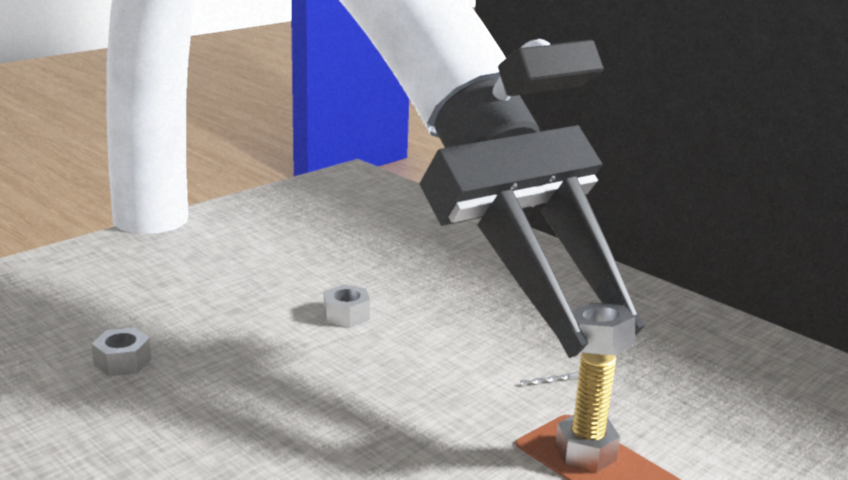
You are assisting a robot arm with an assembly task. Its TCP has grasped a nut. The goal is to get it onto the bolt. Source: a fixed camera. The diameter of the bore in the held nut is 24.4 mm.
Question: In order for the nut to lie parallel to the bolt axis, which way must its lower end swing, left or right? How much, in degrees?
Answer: left, 7°
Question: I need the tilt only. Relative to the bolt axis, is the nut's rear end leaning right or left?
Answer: left
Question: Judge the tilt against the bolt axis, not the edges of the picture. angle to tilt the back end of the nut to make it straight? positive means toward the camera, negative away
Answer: +4°
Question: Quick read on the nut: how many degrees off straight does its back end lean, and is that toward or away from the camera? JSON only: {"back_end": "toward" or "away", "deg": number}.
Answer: {"back_end": "away", "deg": 4}
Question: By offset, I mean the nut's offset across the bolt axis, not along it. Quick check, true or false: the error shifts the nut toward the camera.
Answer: False
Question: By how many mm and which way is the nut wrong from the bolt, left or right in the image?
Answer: 1 mm right
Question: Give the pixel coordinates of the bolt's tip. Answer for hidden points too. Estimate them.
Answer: (598, 355)
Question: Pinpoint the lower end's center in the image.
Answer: (601, 342)
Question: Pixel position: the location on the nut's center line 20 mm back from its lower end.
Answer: (601, 314)
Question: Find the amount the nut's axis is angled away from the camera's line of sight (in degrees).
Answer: 66°
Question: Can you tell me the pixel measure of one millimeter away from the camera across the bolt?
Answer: 0.7
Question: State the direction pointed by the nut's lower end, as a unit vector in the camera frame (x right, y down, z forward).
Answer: [0.07, 0.95, 0.31]
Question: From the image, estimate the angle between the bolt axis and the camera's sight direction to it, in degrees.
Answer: 60°
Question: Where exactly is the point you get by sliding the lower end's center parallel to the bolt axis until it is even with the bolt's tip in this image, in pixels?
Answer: (600, 354)
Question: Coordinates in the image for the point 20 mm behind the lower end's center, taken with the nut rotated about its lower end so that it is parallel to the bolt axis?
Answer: (605, 316)
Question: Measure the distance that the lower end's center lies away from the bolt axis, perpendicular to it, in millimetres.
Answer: 2 mm
